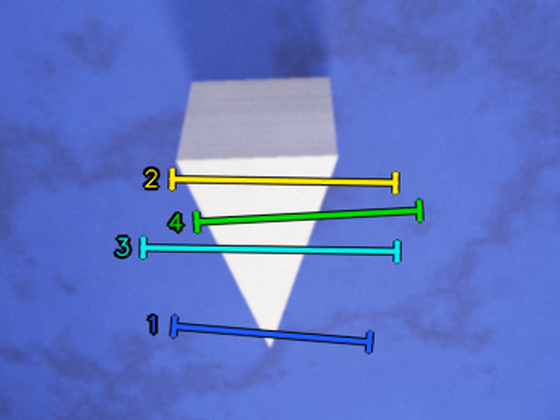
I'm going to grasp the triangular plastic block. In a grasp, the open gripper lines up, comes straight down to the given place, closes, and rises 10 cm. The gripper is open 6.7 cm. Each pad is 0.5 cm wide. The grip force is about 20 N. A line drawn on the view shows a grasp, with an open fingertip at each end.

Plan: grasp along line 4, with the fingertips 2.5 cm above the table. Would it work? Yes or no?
Yes
